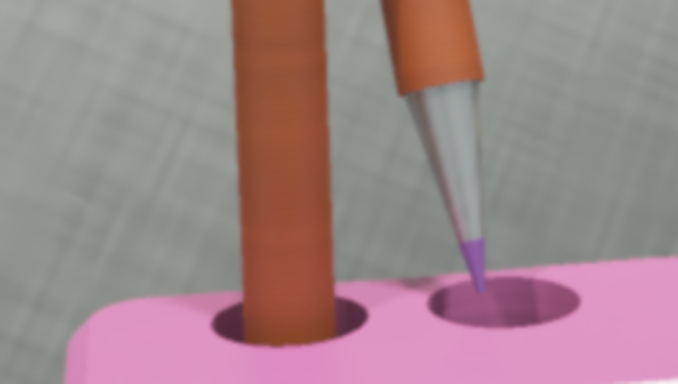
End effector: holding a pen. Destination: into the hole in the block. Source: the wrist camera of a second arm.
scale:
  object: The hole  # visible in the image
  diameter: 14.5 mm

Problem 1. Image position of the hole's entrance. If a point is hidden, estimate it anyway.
(503, 301)

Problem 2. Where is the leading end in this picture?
(481, 291)

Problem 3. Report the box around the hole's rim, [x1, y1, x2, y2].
[426, 276, 581, 328]

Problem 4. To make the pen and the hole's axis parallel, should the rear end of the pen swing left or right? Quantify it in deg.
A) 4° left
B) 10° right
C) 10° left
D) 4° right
B

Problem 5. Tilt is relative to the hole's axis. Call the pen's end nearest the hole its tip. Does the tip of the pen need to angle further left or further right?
Further left

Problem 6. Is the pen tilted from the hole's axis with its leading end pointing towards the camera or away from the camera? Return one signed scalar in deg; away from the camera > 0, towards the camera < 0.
-18

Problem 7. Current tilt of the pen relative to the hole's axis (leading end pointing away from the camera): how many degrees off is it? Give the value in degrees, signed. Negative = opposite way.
-18

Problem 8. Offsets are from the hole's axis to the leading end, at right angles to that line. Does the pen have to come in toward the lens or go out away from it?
out

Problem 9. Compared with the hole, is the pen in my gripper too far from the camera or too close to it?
It's too close to the camera.
